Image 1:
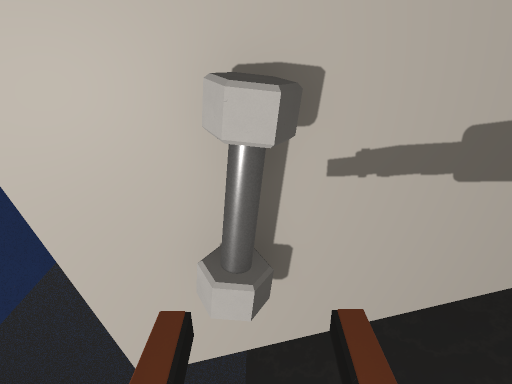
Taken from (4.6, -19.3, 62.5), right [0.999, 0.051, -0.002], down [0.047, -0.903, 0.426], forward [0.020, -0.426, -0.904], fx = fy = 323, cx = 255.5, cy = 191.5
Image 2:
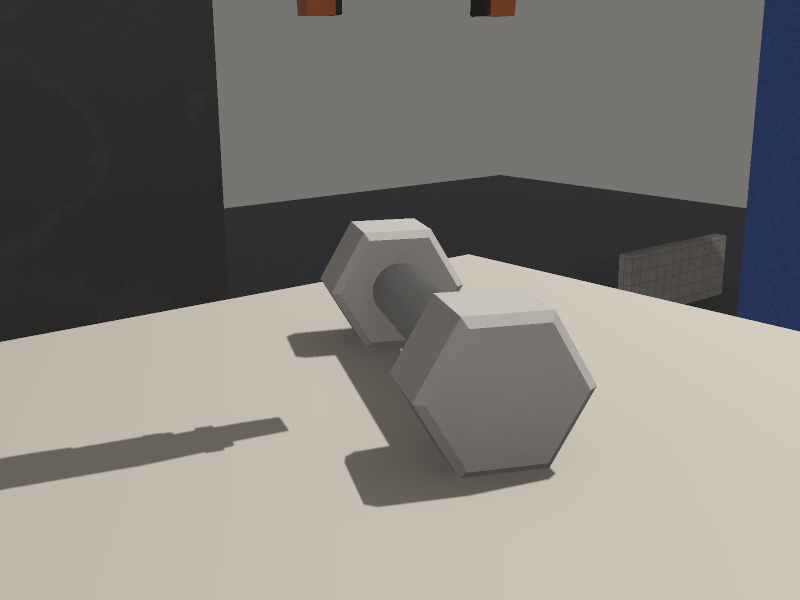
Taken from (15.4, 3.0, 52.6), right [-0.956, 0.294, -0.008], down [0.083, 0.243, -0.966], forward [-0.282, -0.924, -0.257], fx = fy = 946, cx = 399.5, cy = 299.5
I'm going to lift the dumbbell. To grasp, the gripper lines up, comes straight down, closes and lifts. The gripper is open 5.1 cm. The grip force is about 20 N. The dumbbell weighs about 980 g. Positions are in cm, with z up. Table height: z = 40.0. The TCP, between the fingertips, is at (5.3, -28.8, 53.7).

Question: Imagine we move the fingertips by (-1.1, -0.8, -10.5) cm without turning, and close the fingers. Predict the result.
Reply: It slips out of the fingers as they lift.
